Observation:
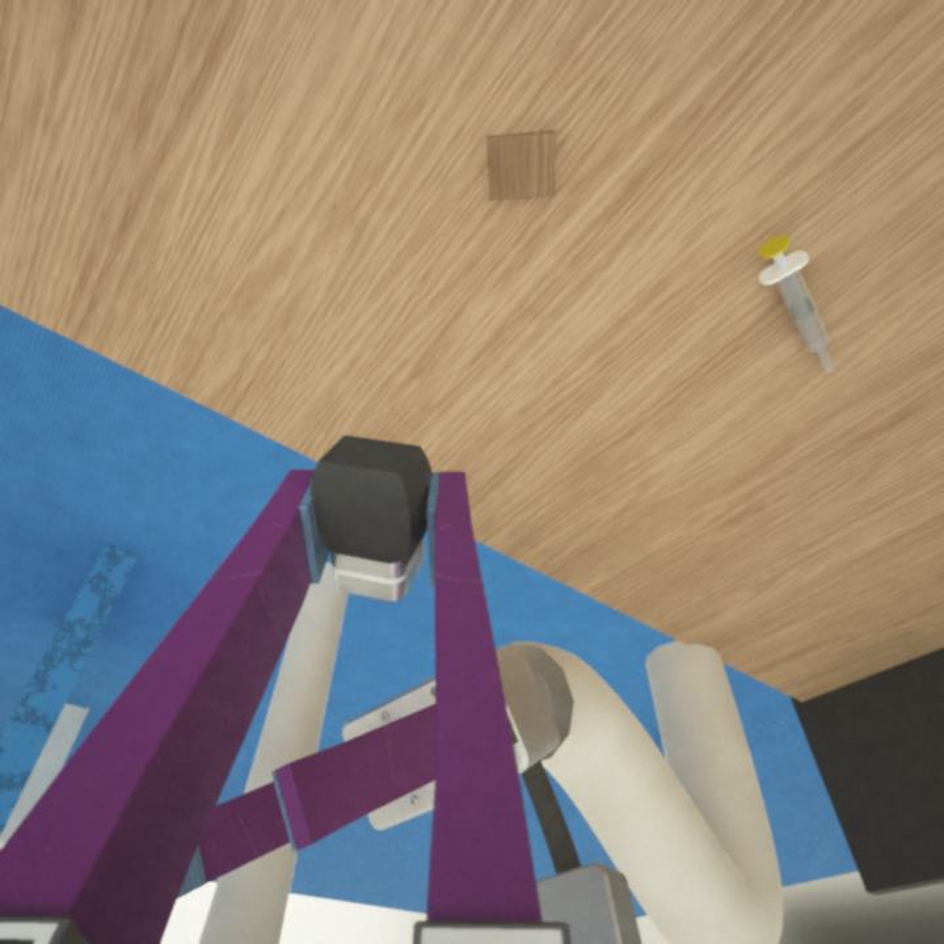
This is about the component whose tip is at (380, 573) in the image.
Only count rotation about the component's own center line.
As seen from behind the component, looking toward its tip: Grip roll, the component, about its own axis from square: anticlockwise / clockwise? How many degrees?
15 degrees clockwise

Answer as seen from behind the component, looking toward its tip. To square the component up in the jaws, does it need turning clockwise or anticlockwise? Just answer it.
anticlockwise

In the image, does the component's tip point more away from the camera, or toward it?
away

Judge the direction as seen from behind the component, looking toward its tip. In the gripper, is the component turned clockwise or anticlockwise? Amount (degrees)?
15 degrees clockwise
